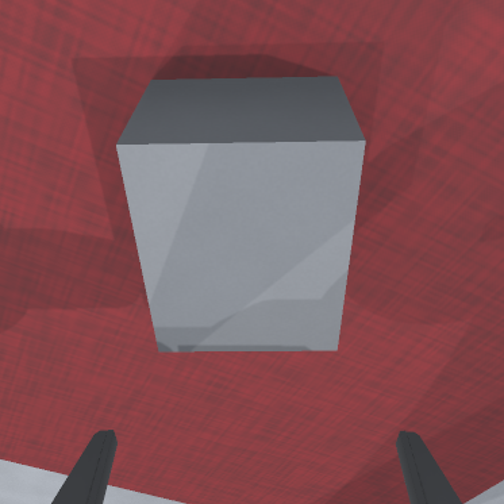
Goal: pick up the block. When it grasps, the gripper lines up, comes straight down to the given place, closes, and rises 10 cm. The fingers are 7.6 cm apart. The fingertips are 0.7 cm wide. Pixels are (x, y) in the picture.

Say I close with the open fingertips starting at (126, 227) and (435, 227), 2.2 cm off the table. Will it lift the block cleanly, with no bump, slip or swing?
Yes
